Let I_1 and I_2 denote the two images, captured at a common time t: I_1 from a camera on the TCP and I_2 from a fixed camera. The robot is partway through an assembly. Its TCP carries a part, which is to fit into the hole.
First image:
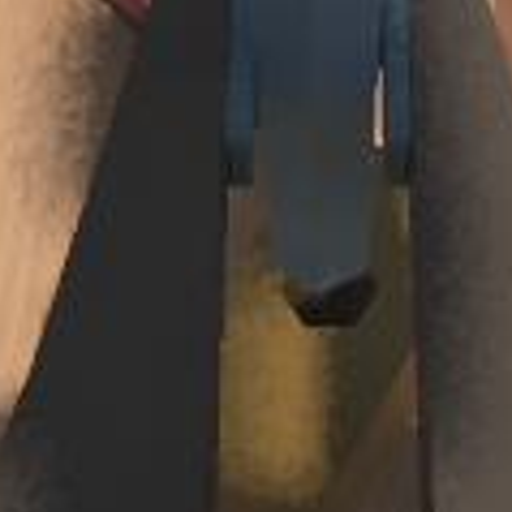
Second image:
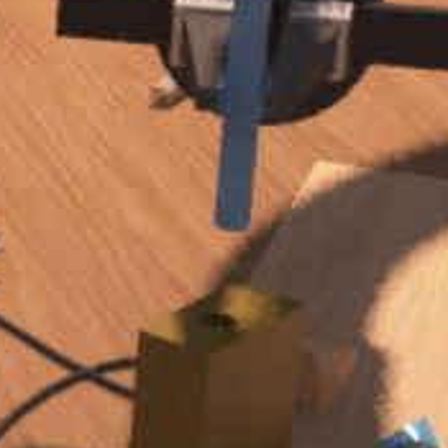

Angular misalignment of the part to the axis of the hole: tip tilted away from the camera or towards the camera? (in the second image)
away
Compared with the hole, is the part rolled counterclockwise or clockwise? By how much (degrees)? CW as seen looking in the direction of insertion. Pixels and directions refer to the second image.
24° counterclockwise
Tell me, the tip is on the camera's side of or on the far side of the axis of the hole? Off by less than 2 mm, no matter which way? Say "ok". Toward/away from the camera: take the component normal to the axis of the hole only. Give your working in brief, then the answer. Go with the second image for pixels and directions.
The second image: tip at [231, 225], hole at [218, 320]
The first image: tip at [321, 250], hole at [329, 288]
Let g be the gap along the axis, d the offset away from the second image's camera, and s the offset to the right in the second image
s ≈ 1.2 mm
In the second image it looks 26.6 mm out along the axis: 0.91 g + 0.4 d = 26.6
In the first image it looks 4.0 mm out along the axis: 0.36 g - 0.93 d - 0.06 s = 4.0
Solving: g = 26.6 mm, d = 5.9 mm
Final answer: far side
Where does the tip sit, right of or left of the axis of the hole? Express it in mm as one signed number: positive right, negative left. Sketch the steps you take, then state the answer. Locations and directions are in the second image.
Tip at [231, 225], hole at [218, 320]
Gap along the axis ≈ 26.6 mm
Pushed straight in, it lands at [223, 313]
Its miss has a component of 4.5 px right
Scale that way ≈ 3.65 px/mm
Offset = 4.5 / 3.65 = 1.2 mm
Final answer: 1.2
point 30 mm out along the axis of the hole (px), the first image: [330, 186]
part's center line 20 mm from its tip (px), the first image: [320, 158]
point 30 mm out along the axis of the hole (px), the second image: [227, 221]
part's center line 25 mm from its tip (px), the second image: [239, 142]
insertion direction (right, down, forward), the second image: [0.00, 0.94, 0.35]
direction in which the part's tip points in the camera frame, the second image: [0.01, 0.92, 0.38]
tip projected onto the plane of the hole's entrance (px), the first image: [321, 331]
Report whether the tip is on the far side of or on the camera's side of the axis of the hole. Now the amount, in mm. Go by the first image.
5.8 mm to the camera's side
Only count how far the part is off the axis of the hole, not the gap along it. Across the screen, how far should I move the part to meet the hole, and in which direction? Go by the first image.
0.9 mm to the right
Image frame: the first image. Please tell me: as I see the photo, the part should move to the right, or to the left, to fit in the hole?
To the right
